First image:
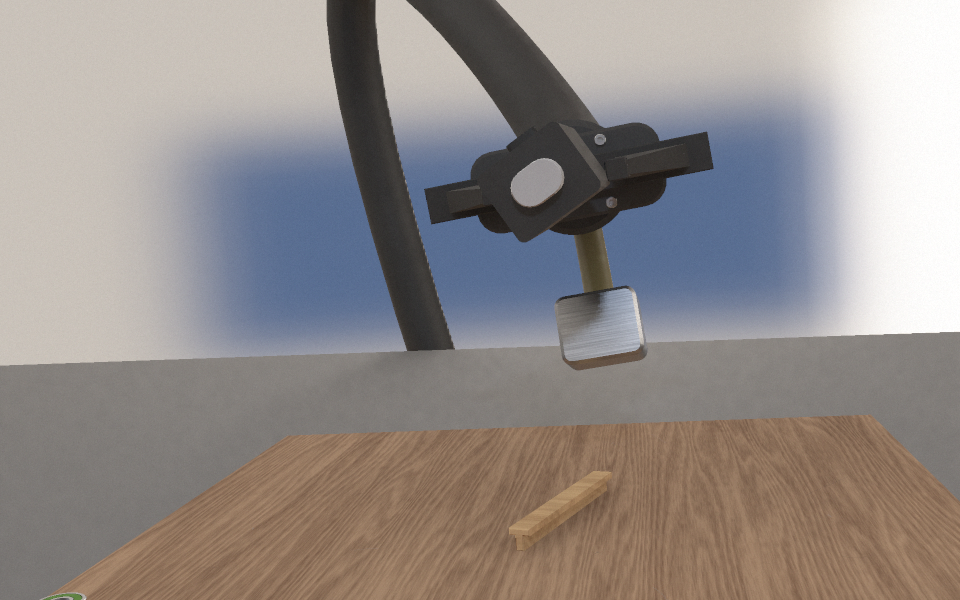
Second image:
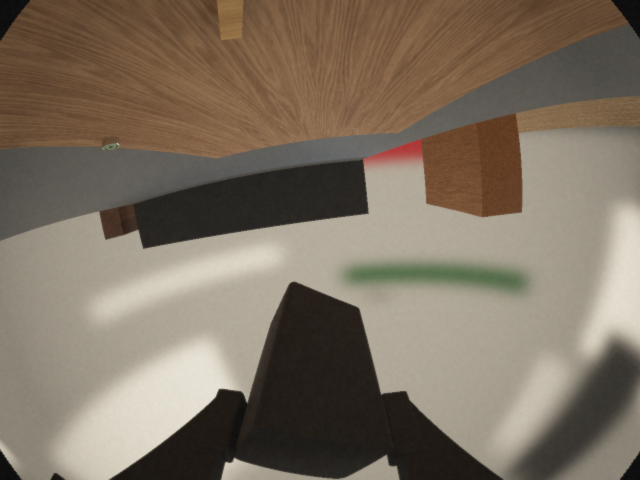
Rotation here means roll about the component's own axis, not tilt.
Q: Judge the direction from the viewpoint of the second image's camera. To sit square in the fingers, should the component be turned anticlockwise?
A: yes
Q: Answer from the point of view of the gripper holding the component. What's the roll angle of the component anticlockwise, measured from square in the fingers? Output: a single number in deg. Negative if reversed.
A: -25.3
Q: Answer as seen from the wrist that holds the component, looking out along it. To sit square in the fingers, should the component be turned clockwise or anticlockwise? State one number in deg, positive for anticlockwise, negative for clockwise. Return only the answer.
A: 25.3
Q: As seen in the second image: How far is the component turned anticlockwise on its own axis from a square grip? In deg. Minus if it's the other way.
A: -25.3
